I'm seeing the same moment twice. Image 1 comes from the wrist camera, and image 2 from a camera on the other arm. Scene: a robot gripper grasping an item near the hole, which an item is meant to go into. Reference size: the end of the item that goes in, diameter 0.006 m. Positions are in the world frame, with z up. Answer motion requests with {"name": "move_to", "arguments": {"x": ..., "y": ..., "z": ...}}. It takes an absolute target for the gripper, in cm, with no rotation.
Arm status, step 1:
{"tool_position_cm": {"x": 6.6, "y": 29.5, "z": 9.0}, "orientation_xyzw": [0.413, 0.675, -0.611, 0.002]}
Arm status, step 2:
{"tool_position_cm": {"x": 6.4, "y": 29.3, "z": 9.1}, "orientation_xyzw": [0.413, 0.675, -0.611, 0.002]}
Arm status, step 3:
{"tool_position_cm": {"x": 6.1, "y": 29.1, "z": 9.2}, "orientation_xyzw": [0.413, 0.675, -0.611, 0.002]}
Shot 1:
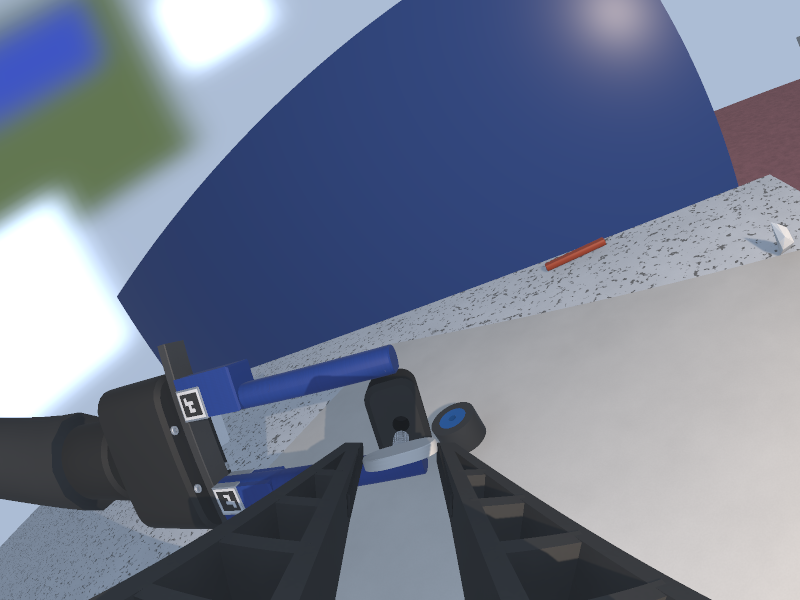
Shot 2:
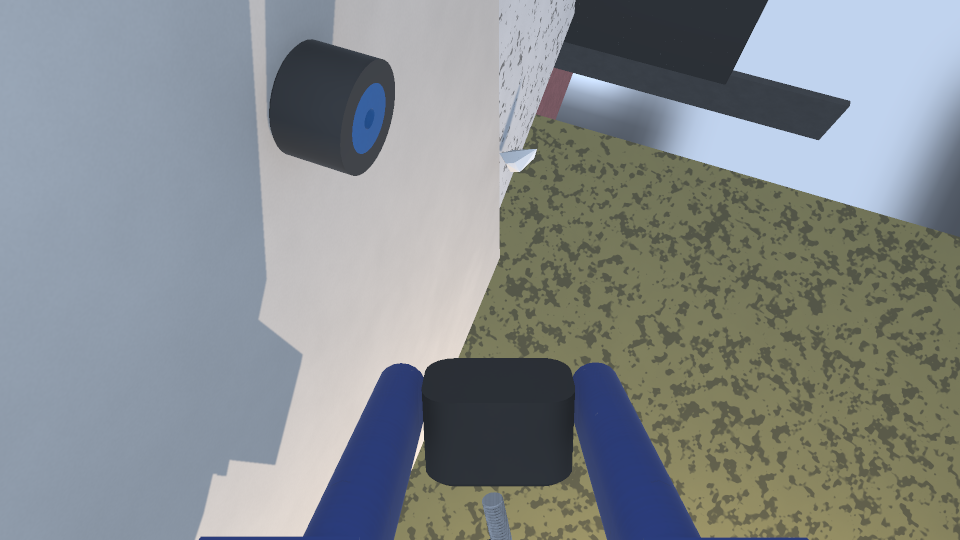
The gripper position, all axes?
{"x": 6.1, "y": 29.1, "z": 9.2}
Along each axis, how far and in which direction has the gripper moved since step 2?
{"x": -0.3, "y": -0.2, "z": 0.1}
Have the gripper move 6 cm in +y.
{"name": "move_to", "arguments": {"x": 6.1, "y": 35.1, "z": 9.2}}
